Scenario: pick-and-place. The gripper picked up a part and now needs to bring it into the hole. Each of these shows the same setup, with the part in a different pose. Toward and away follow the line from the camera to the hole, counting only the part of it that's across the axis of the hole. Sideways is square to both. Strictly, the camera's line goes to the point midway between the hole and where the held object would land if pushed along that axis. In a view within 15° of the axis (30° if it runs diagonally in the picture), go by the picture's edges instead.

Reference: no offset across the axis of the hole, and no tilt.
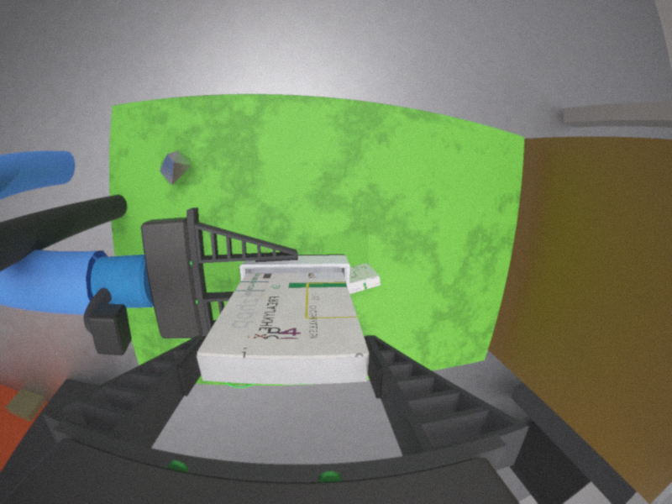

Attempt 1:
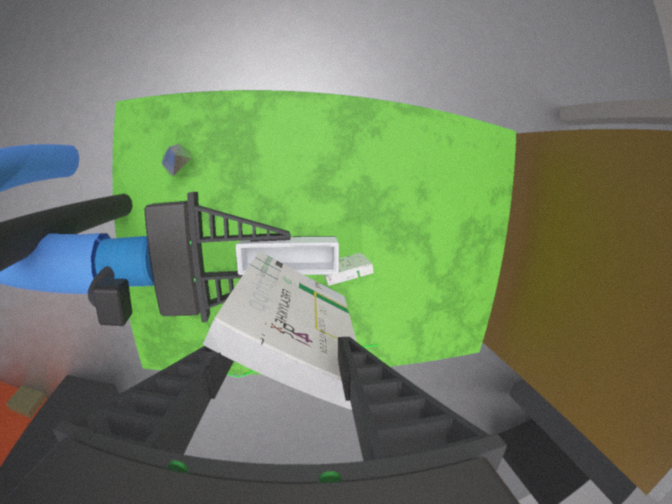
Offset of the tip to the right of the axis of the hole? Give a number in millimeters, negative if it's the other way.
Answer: 12.7
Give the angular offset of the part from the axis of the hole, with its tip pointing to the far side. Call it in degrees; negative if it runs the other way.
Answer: 0
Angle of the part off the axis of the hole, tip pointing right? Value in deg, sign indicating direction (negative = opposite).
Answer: 0
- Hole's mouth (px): (286, 259)

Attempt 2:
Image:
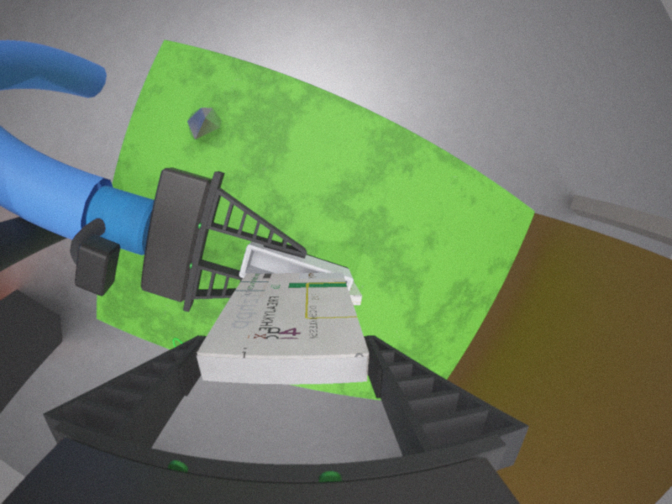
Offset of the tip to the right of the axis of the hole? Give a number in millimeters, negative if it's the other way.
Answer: -0.6
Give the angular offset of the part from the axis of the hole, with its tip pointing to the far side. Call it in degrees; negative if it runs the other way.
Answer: 0
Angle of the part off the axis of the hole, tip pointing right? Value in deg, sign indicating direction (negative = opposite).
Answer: 0
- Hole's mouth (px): (295, 278)

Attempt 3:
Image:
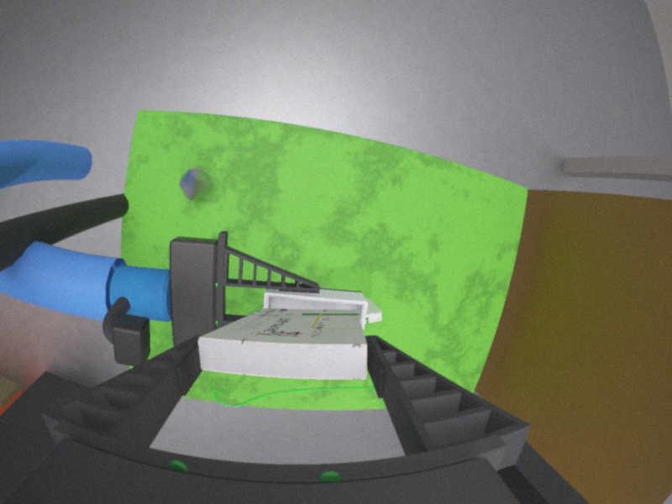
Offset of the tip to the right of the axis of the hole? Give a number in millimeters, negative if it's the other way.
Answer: -4.1
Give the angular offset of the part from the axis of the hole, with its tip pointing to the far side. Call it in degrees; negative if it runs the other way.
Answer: 13
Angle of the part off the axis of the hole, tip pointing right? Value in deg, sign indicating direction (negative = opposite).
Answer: 7
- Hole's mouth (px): (315, 312)

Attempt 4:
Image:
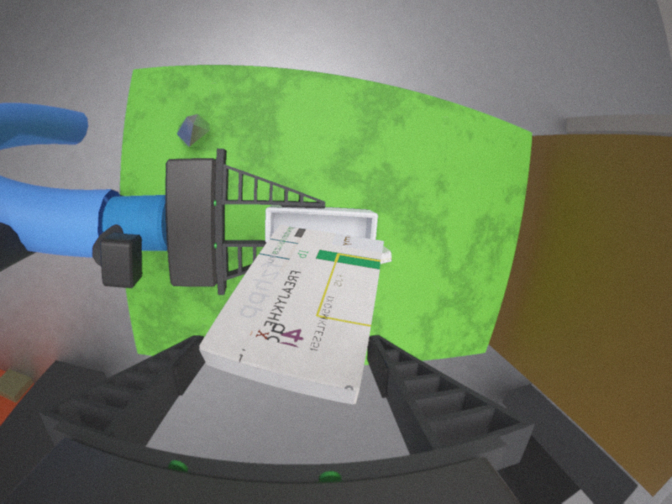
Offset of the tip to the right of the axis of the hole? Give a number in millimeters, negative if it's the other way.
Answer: 5.6
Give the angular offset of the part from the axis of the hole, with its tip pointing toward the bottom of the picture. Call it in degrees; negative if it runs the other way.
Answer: -21
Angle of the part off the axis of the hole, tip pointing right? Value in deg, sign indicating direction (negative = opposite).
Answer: 16
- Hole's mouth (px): (321, 227)

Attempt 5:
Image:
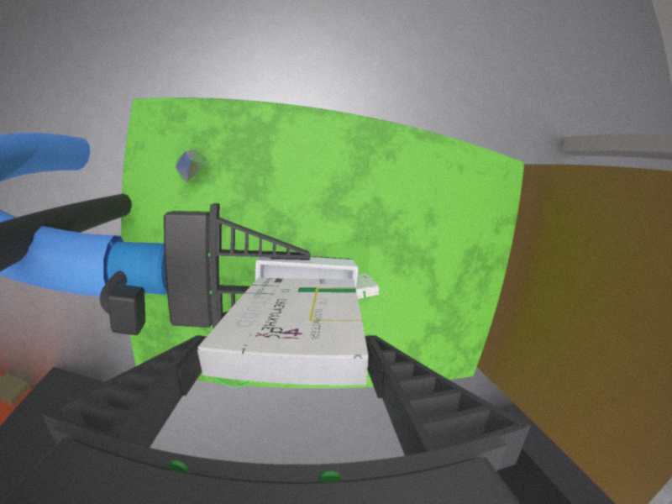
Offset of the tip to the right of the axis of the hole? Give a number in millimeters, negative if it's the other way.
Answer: 0.2
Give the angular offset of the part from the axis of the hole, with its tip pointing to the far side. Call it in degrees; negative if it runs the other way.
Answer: 0
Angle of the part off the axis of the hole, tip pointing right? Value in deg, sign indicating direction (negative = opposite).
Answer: 5
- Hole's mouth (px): (306, 279)

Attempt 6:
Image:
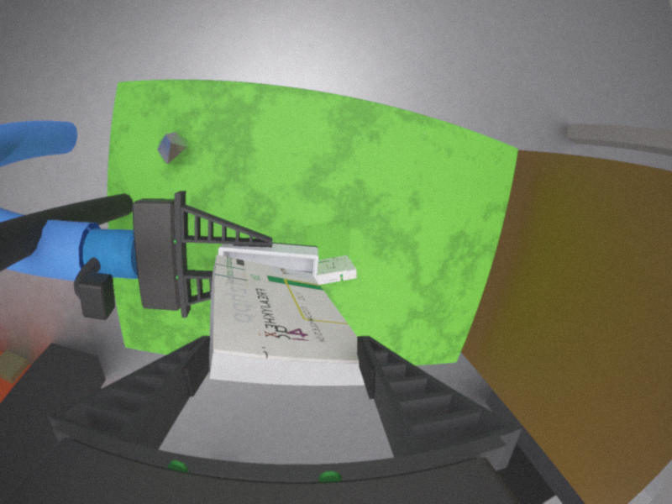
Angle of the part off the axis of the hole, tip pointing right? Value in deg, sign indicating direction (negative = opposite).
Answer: -16
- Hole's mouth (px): (266, 266)

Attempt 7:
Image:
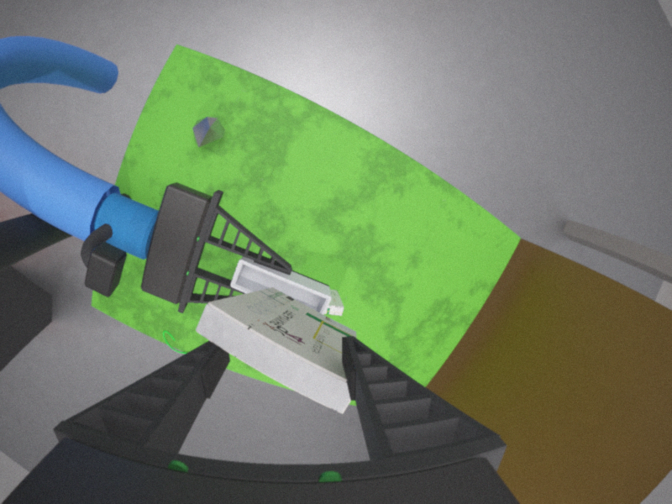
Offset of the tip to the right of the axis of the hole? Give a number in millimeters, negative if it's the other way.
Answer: 27.3
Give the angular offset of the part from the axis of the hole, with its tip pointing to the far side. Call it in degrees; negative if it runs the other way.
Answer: 16
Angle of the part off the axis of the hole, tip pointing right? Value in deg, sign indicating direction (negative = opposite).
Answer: 10
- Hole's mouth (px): (280, 292)
